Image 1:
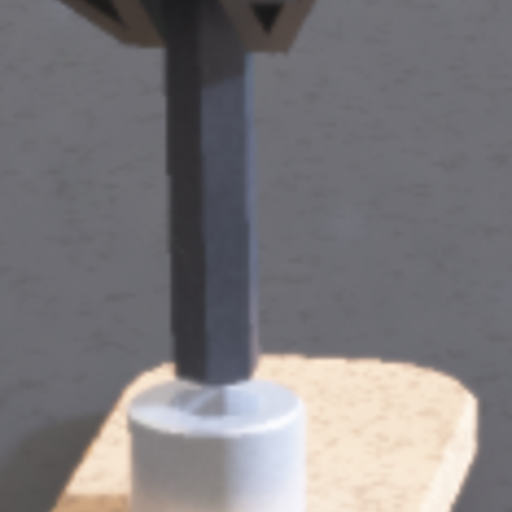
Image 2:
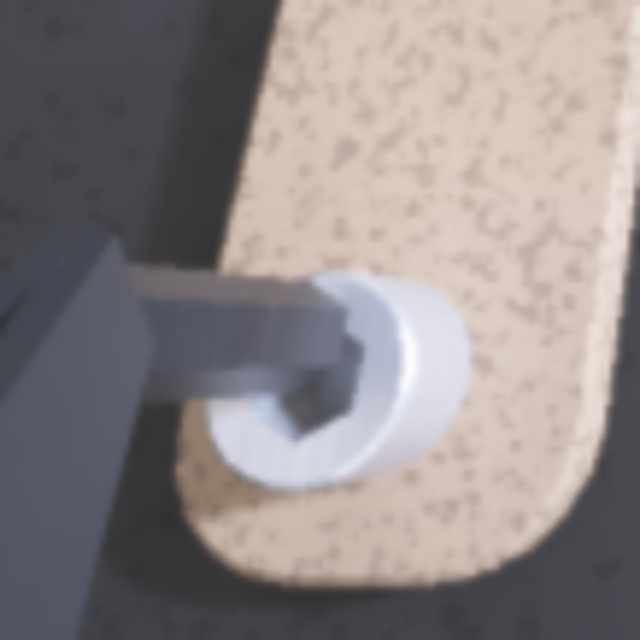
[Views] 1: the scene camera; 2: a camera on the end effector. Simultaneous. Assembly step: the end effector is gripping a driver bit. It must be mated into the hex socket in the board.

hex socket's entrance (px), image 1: (215, 402)
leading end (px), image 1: (216, 375)
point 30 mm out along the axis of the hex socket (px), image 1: (207, 31)
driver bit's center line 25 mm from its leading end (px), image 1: (209, 68)
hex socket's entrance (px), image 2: (307, 378)
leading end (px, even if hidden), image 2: (300, 337)
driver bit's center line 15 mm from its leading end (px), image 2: (169, 335)
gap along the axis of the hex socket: 1 mm
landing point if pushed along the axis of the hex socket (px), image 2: (310, 337)
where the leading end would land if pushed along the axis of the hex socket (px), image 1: (216, 391)
